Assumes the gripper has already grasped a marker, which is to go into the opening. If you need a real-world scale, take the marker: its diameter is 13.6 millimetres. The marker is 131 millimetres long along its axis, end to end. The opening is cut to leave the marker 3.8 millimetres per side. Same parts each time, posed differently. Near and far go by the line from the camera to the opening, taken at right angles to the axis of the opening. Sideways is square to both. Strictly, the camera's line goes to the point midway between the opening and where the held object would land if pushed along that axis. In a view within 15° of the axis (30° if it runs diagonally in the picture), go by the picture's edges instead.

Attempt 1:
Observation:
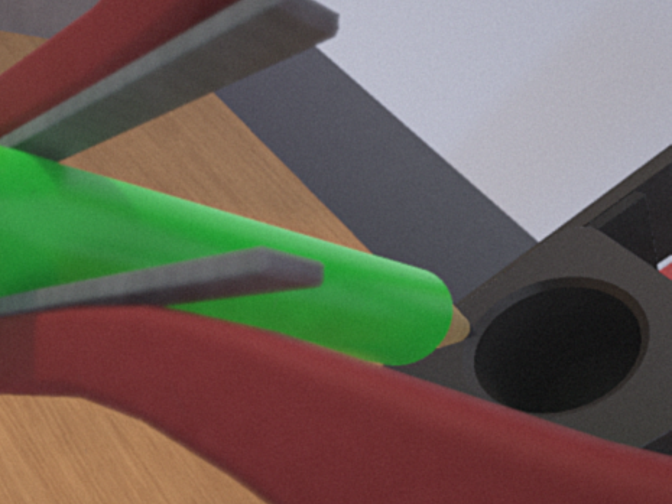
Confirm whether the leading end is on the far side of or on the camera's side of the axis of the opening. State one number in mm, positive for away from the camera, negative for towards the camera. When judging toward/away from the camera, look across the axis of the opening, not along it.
2

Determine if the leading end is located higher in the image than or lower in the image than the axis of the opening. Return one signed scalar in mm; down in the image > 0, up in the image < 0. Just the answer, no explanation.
5

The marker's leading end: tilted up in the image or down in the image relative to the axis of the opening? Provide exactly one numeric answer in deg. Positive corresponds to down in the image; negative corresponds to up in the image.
-11
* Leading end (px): [471, 332]
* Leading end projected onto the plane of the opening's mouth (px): [505, 359]

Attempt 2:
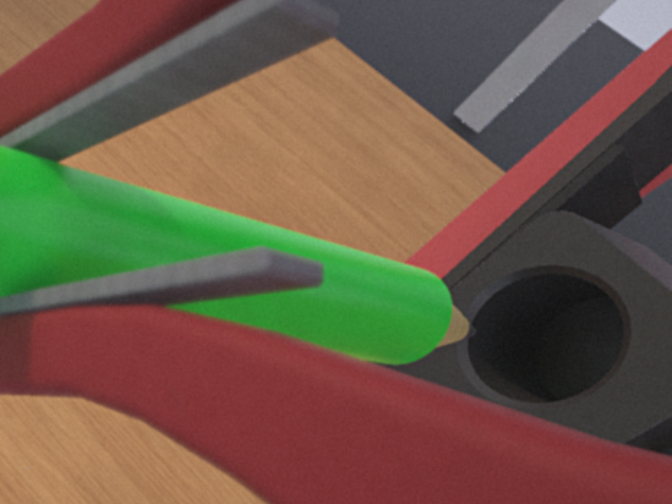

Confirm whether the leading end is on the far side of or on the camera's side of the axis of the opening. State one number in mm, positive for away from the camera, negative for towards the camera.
2

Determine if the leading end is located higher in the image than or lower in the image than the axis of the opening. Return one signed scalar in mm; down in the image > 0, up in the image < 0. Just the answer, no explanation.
1

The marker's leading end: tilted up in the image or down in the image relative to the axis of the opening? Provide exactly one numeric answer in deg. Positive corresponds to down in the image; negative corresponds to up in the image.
0
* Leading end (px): [470, 331]
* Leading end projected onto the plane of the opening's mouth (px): [521, 343]

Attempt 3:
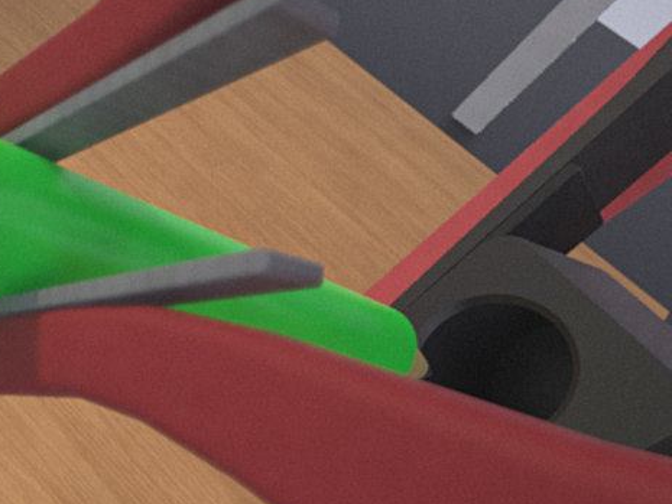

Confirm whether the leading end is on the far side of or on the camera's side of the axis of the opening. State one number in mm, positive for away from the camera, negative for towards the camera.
7

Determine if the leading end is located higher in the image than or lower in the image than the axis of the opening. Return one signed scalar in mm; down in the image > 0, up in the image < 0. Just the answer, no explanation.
2

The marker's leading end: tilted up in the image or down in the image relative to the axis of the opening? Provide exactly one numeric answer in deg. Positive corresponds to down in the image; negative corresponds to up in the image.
5
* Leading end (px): [427, 372]
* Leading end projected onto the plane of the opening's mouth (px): [430, 372]

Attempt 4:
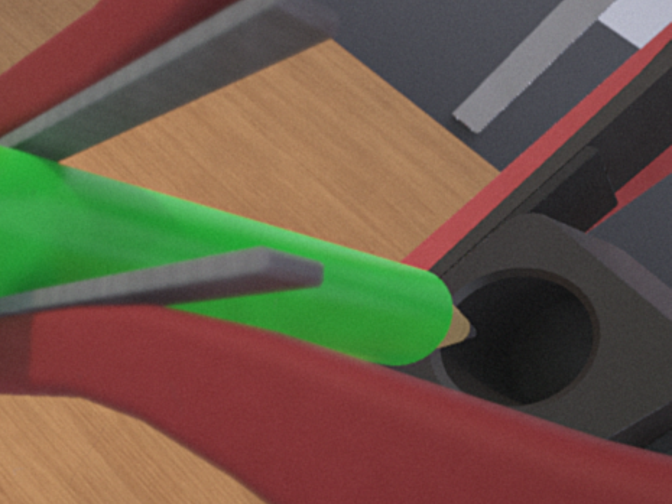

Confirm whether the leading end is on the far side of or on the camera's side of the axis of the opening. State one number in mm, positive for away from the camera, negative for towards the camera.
0

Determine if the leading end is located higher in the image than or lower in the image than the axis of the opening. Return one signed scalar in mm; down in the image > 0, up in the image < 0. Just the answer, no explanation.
0

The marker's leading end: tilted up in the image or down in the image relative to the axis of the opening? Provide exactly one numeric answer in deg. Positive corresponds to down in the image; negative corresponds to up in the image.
0
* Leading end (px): [471, 332]
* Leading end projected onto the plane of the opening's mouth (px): [506, 340]

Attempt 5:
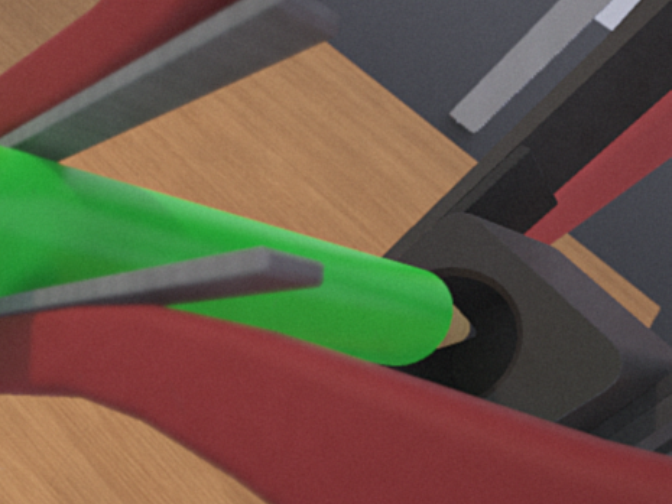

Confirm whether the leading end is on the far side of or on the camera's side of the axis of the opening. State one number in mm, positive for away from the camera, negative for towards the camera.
-5

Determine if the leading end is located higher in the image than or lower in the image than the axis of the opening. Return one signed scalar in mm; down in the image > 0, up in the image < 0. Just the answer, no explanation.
-2

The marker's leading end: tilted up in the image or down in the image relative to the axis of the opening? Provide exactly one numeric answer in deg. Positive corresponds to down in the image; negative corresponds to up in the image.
0
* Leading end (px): [471, 332]
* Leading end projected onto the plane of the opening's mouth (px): [476, 334]

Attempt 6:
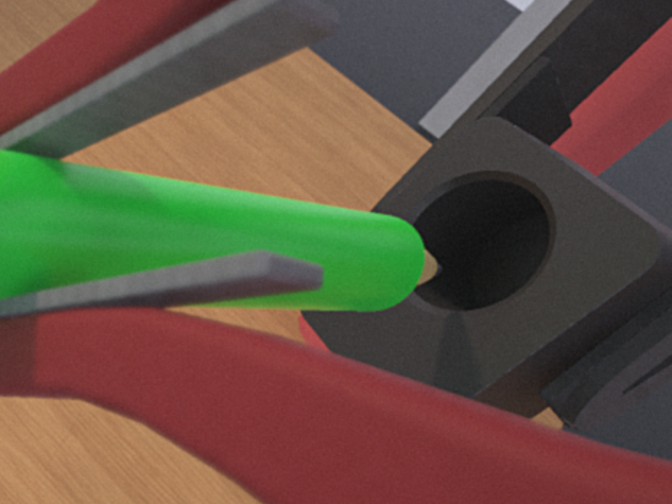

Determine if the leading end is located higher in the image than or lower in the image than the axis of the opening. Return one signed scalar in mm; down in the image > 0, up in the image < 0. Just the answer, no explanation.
5

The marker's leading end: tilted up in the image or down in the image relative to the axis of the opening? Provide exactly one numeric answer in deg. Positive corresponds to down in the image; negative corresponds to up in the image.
-5
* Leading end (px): [437, 269]
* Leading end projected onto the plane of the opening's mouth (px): [453, 274]

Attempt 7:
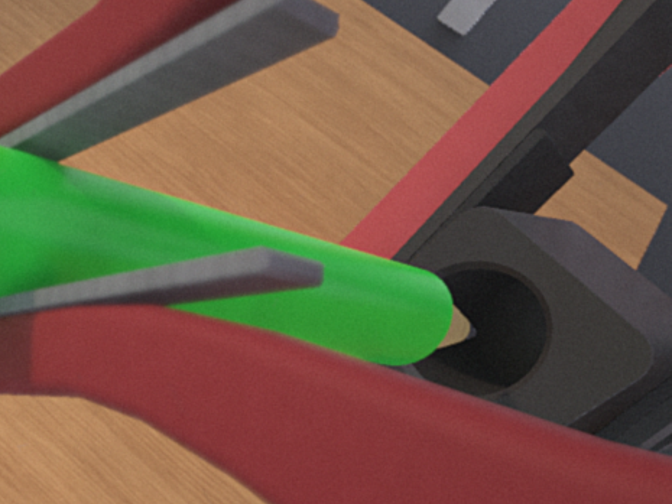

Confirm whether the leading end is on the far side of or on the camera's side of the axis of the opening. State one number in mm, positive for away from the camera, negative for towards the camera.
-5

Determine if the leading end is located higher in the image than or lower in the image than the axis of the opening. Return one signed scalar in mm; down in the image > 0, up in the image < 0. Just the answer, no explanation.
0

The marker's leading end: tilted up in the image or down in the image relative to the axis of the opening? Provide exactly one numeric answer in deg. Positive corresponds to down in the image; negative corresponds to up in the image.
7
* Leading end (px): [471, 332]
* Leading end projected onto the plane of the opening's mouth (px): [500, 332]
